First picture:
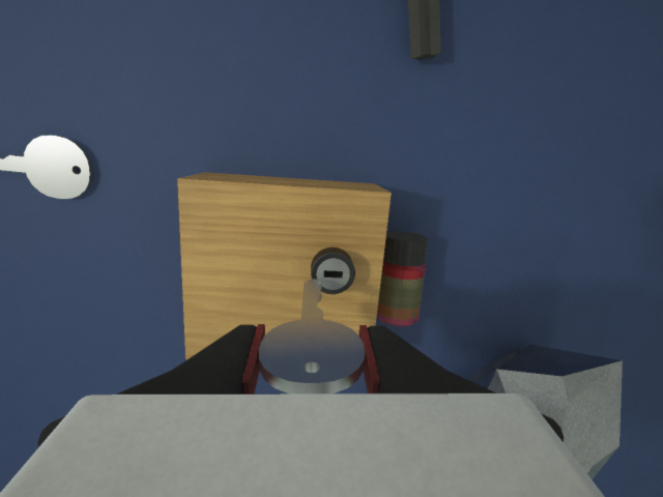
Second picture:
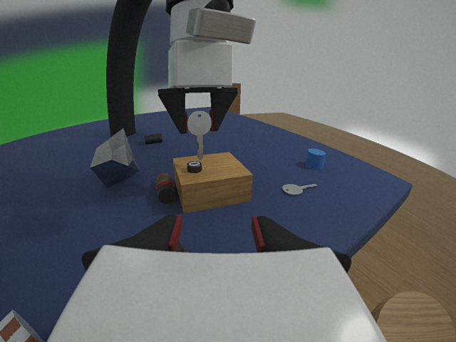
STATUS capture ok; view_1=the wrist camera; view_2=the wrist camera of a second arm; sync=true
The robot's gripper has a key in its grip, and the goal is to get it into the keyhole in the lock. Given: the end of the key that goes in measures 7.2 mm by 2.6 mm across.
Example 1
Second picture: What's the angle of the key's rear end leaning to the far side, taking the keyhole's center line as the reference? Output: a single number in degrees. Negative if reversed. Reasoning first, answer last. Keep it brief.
If it were straight, the key would be seen about 68° from end-on
It's seen about 72° from end-on
Its rear end leans 72 - 68 = 4° to the far side, so its leading end points to the near side
Final answer: +4
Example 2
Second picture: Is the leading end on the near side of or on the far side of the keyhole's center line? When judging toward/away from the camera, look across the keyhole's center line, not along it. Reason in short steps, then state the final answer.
The second picture: leading end at (200, 160), keyhole at (194, 163)
The first picture: leading end at (313, 282), keyhole at (333, 274)
Let g be the gap along the axis, d the offset away from the second picture's camera, and s the offset to the right in the second picture
s ≈ 7.0 mm
In the second picture it looks 4.1 mm out along the axis: 0.92 g + 0.39 d - 0.01 s = 4.1
In the first picture it looks 1.6 mm out along the axis: 0.35 g + 0.84 d - 0.41 s = 1.6
Solving: g = 2.8 mm, d = 4.2 mm
Final answer: Far side
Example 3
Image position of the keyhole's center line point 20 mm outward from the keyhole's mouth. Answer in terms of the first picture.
(337, 294)
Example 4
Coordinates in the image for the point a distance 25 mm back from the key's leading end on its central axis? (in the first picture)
(312, 315)
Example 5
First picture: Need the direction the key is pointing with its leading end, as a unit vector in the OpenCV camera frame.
[-0.04, -0.34, 0.94]
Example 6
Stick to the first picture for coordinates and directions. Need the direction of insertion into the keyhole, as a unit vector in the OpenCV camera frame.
[-0.06, -0.27, 0.96]
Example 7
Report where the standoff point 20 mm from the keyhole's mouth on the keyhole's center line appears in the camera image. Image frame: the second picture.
(193, 147)
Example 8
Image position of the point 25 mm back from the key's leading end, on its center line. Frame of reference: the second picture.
(199, 139)
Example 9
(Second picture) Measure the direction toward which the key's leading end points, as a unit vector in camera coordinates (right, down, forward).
[-0.01, 0.93, 0.37]
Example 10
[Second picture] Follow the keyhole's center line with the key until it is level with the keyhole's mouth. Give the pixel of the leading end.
(200, 162)
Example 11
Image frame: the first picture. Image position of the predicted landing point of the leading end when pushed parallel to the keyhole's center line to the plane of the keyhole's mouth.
(313, 279)
